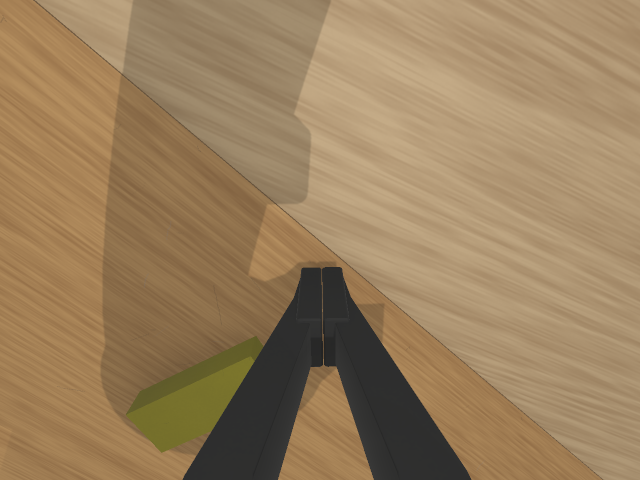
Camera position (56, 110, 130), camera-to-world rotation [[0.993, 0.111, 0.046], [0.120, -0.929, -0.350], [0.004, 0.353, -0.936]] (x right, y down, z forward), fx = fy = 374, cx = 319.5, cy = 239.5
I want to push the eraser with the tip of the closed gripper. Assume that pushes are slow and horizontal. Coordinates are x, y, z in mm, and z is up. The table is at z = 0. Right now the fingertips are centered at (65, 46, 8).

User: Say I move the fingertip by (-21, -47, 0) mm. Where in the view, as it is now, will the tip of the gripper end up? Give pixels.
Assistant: (255, 384)

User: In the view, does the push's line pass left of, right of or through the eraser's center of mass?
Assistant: Right of it

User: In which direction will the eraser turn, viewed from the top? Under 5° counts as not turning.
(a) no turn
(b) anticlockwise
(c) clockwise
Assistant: c

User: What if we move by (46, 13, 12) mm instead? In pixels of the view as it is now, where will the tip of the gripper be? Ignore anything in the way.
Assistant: (467, 284)
